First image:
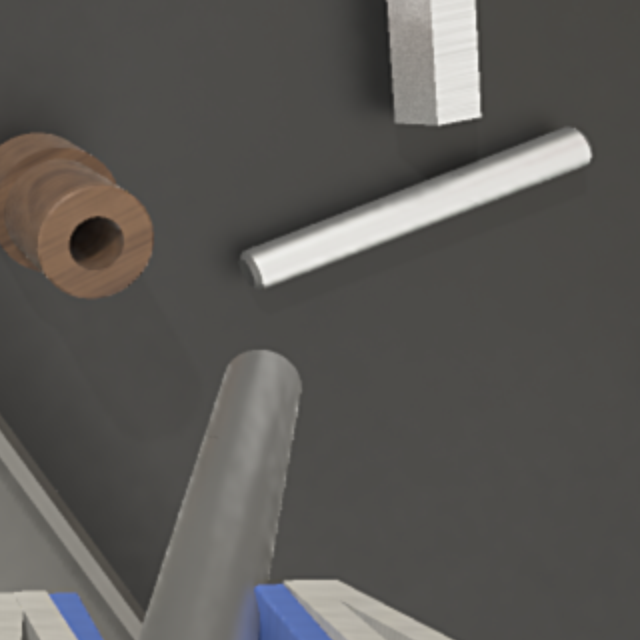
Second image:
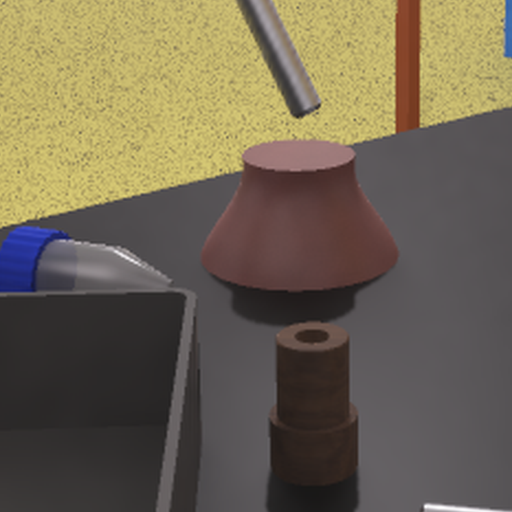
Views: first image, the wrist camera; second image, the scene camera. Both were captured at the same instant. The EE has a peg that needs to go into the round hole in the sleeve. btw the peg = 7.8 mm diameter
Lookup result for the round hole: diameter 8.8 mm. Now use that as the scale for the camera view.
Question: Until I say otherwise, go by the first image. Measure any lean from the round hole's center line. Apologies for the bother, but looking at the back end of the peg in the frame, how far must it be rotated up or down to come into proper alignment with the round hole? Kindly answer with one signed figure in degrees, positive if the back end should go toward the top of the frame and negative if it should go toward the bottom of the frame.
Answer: +2°
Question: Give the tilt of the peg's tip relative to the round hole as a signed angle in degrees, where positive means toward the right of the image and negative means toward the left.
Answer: +30°
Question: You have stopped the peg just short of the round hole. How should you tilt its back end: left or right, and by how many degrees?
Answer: Right, 30°
